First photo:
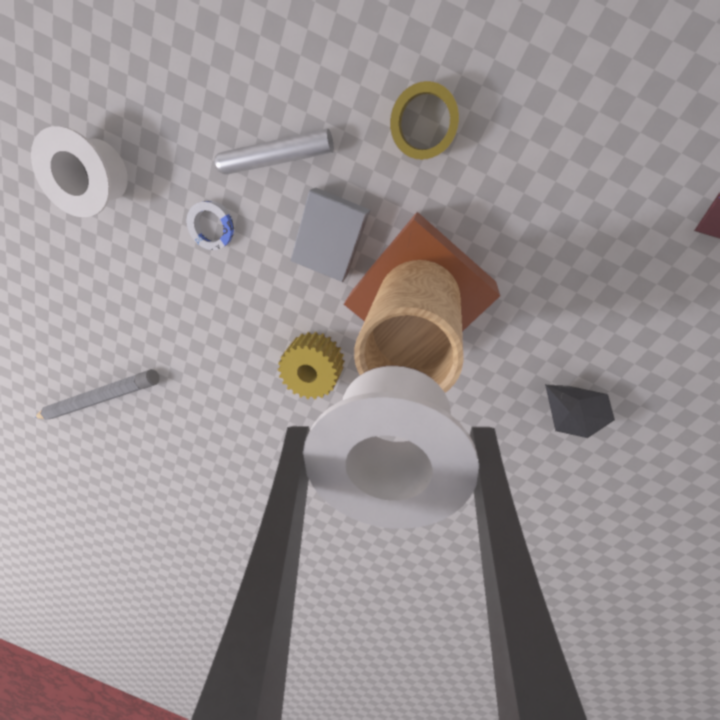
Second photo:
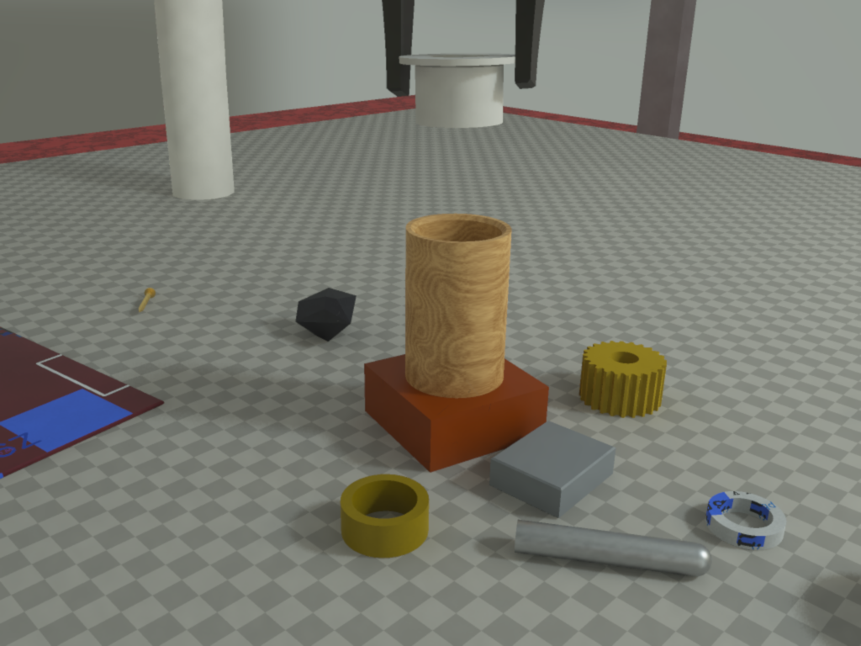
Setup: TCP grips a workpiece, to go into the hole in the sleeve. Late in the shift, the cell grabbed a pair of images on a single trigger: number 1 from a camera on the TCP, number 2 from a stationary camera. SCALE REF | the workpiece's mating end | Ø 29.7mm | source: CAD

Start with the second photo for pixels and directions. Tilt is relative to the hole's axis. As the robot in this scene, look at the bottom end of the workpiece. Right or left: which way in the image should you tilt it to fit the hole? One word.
left

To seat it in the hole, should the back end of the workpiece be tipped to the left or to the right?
right

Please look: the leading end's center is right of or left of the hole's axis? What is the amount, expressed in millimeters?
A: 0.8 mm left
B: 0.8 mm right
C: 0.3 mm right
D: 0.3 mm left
A

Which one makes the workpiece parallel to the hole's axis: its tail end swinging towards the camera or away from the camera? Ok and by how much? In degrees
towards, 2°

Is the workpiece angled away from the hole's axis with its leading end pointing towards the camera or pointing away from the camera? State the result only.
towards

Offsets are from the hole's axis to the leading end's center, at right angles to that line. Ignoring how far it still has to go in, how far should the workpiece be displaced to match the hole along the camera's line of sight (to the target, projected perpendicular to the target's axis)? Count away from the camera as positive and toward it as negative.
+2.9 mm

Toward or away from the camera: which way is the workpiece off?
Toward the camera
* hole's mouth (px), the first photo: (407, 358)
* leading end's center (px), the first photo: (395, 413)
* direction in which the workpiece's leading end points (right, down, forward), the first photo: [0.15, -0.50, 0.85]
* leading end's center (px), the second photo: (459, 122)
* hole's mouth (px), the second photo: (458, 227)
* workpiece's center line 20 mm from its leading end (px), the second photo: (459, 61)
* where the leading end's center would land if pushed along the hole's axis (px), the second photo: (456, 229)
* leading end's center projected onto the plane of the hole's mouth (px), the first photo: (407, 350)

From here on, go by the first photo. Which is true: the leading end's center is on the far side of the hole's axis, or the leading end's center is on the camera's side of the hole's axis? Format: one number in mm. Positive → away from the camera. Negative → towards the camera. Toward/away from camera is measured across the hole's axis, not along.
-3.0

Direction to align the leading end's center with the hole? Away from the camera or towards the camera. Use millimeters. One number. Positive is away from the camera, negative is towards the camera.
3.0
